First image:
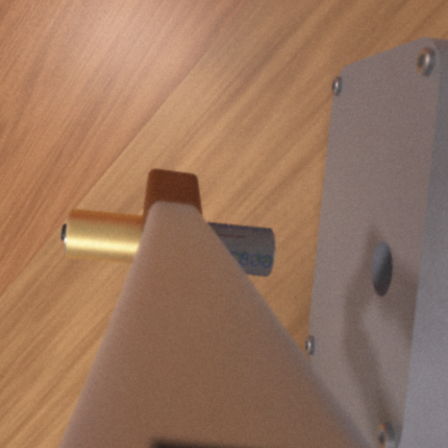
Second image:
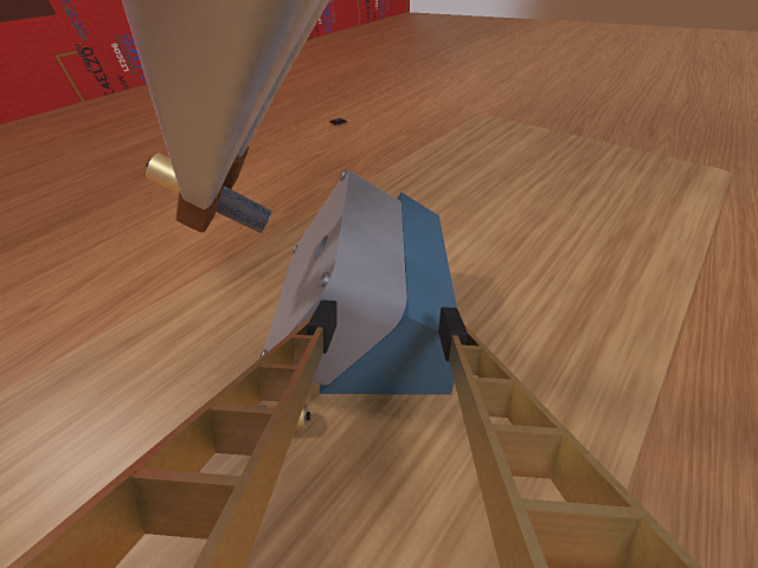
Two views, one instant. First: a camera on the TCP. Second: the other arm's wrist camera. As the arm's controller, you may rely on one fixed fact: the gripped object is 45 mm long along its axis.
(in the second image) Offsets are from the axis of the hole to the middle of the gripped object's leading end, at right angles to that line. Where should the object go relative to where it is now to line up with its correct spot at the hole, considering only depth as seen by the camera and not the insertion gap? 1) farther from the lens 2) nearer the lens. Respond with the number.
2
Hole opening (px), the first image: (381, 268)
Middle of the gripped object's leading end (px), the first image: (270, 252)
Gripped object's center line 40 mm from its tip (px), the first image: (86, 234)
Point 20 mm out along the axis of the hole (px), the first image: (290, 259)
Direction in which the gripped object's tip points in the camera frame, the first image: [0.99, 0.10, 0.04]
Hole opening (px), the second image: (320, 247)
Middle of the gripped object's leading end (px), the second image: (267, 222)
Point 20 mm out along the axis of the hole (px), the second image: (277, 225)
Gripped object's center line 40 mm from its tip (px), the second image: (164, 171)
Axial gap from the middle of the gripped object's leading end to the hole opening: 24.2 mm
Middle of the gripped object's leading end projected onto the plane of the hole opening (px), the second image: (319, 248)
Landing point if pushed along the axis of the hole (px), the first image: (379, 263)

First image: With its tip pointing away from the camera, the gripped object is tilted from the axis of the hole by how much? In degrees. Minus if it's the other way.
0
